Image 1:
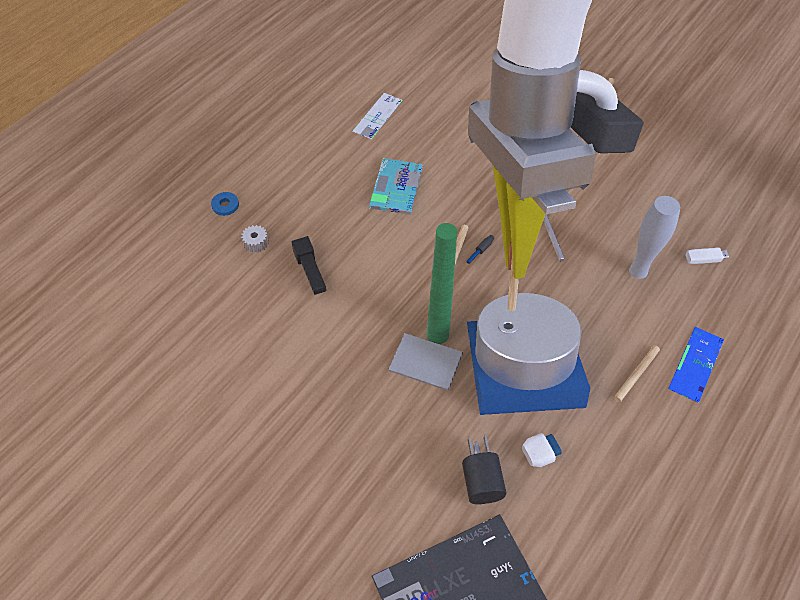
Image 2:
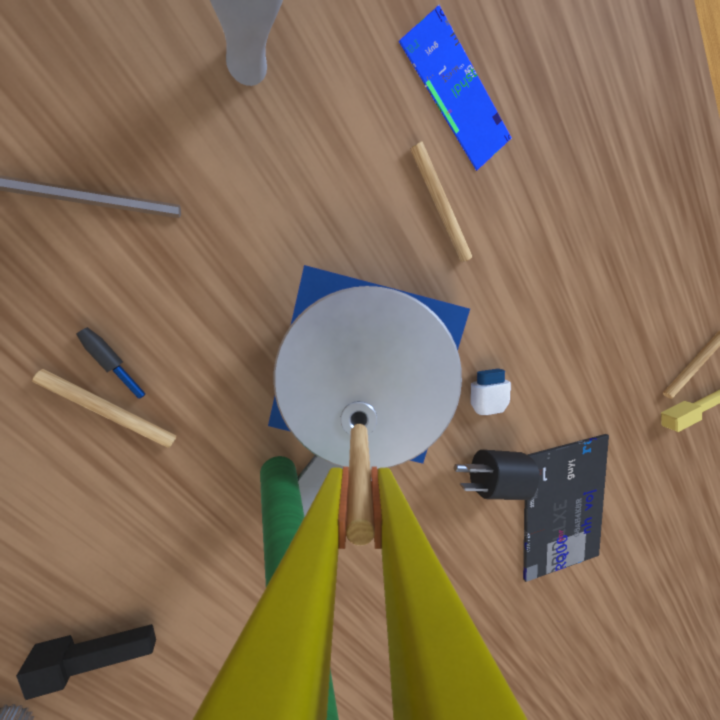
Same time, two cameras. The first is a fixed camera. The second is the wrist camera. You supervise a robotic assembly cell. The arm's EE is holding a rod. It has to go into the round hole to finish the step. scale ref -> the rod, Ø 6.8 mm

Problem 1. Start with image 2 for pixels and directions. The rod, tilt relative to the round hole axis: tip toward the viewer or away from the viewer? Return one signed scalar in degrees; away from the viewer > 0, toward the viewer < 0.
0
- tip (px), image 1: (511, 308)
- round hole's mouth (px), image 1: (508, 325)
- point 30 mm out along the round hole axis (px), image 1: (511, 297)
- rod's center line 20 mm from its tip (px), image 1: (513, 289)
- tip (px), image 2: (359, 431)
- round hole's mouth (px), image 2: (358, 420)
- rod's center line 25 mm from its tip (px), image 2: (359, 459)
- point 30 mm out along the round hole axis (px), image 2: (358, 446)
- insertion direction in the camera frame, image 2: [0.00, -0.17, 0.99]
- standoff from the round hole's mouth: 18 mm
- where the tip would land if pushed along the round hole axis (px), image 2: (359, 417)
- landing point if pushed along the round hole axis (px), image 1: (509, 325)
